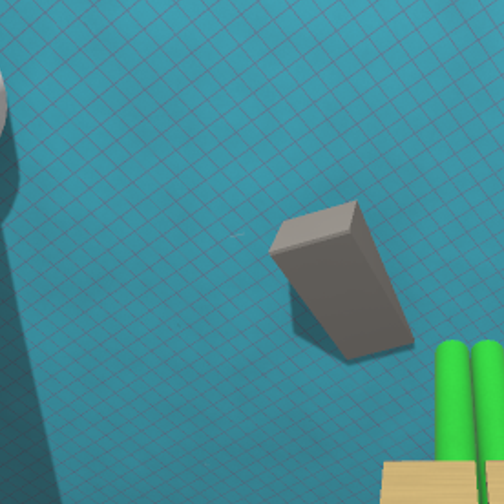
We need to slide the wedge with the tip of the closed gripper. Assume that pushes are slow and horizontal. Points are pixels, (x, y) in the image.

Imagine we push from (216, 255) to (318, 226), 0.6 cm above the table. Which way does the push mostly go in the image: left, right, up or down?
right

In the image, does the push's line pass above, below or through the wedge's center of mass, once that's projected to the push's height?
Above it

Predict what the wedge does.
It slides, and turns clockwise by about 30° (seen from above).
